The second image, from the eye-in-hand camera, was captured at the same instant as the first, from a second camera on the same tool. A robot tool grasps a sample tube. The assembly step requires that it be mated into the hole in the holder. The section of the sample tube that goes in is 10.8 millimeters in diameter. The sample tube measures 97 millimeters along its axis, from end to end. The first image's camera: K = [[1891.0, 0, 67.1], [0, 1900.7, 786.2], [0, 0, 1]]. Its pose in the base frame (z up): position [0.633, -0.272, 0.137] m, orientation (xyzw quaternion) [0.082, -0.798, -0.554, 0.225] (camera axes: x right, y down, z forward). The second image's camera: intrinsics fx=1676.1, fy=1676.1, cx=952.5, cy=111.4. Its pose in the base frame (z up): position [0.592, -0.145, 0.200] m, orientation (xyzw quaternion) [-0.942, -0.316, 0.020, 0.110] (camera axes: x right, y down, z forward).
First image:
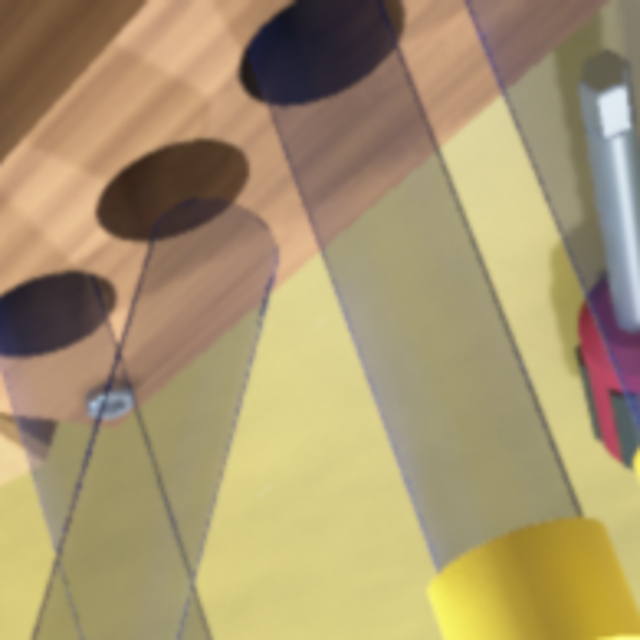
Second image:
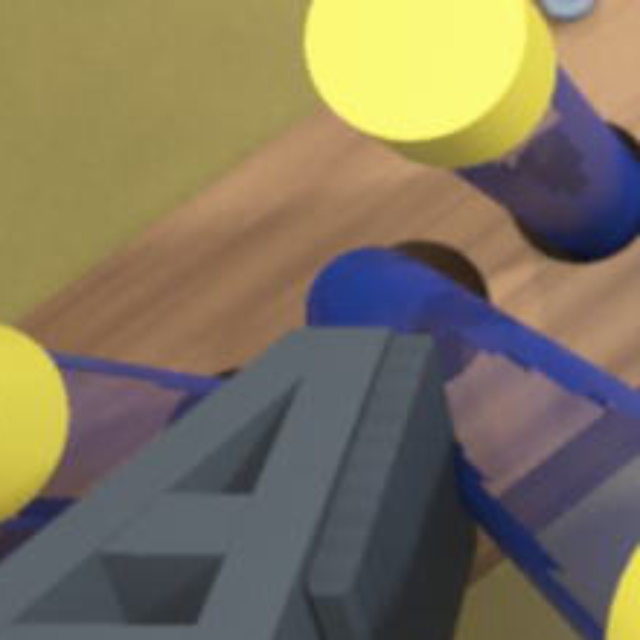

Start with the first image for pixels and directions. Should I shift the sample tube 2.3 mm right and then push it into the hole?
Not yet. That move goes the wrong way. Tilt the sample tube's back end 27.0° right and 15.6° away from the camera, pivoting on its tip. Shift the sample tube 2.3 mm left. Then push it straight in.

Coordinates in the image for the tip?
x=218, y=239

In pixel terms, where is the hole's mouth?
x=172, y=192

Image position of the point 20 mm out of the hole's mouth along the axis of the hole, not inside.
x=242, y=398

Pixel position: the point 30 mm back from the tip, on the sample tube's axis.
x=133, y=540

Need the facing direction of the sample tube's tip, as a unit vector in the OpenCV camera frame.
[0.25, -0.88, 0.40]

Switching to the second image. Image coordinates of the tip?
x=369, y=307

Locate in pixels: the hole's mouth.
x=415, y=315

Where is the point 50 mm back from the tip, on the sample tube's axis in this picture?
x=519, y=427

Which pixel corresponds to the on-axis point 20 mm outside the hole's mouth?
x=342, y=289

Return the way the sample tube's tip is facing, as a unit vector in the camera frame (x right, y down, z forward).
[-0.48, -0.04, 0.87]

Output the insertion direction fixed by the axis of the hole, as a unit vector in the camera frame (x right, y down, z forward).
[-0.03, 0.22, 0.98]

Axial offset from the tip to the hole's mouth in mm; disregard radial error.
5.6 mm

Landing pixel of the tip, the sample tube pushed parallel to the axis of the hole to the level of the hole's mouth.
x=389, y=313

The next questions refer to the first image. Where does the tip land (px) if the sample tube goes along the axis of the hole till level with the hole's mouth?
x=198, y=183
